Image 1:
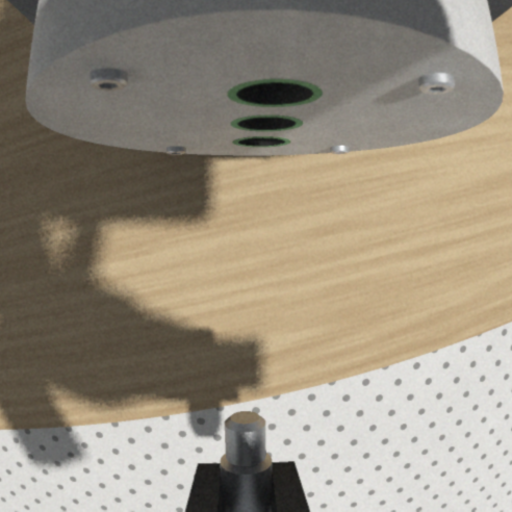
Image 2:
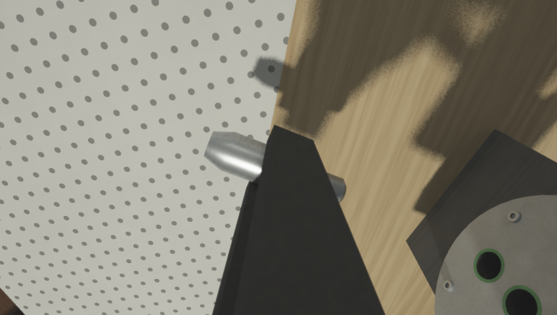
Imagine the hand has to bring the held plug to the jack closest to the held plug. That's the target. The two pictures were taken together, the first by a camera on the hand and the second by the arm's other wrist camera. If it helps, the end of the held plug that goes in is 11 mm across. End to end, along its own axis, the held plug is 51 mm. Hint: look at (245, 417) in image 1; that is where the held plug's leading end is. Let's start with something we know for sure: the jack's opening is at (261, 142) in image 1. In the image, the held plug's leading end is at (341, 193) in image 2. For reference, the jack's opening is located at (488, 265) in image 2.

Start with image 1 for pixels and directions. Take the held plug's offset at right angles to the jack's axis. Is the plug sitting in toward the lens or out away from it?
out
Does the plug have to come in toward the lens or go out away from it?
in
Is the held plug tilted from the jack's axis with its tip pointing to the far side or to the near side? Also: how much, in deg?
0.8° to the far side
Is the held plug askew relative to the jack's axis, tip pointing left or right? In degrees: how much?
0.8° left
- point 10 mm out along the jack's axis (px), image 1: (262, 184)
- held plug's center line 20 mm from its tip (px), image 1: (246, 477)
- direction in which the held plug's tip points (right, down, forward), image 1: [-0.02, -1.00, -0.01]
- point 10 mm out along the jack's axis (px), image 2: (468, 257)
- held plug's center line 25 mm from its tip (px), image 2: (278, 170)
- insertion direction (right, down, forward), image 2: [0.91, 0.37, 0.16]
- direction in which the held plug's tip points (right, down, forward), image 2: [0.92, 0.35, 0.17]
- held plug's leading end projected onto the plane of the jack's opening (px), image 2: (492, 253)
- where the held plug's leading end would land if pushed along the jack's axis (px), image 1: (242, 143)
